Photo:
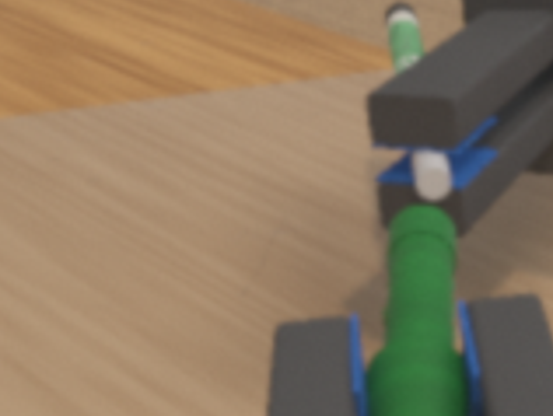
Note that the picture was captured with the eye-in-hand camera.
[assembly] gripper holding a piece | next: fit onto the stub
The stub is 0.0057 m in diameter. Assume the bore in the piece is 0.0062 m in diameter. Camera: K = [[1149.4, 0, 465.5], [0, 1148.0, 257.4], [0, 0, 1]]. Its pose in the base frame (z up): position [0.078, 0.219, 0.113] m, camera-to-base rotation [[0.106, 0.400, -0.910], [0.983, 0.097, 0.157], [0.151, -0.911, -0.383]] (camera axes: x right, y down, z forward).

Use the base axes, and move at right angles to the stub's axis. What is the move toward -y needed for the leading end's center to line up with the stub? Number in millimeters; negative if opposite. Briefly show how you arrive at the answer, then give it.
Move to the right ≈ 3.4 mm, along [0.01, 0.95, 0.30]
Move away from the viewer ≈ -1.4 mm, along [-0.03, 0.30, -0.95]
y: 3.4 × 0.95 + -1.4 × 0.3 = 2.8 mm
Final answer: -2.8
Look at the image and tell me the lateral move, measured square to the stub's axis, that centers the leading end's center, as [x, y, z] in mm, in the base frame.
[0.1, 2.8, 2.4]
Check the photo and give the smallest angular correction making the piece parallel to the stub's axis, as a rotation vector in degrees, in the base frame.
[0, -1, 4]
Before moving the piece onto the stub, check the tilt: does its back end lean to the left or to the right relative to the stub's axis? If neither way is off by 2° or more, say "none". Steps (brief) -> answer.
Leading end at (422, 235)
50 mm back along its center line: (418, 414)
If it were straight, that would be at (450, 412)
The difference has a component of 32.1 px to the left
At about 8.54 px/mm, that's 32.1 / 8.54 = 3.8 mm
Its back end leans asin(3.8 / 50) = 4° that way, so its leading end points to the right
Final answer: left
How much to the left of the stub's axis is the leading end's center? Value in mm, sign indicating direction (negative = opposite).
3.4
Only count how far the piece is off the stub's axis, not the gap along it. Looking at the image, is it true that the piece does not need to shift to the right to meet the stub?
No
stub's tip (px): (433, 183)
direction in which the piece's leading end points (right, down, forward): [-0.03, -0.44, 0.90]
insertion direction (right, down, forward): [-0.10, -0.43, 0.90]
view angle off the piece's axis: 25°
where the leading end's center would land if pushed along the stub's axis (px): (415, 194)
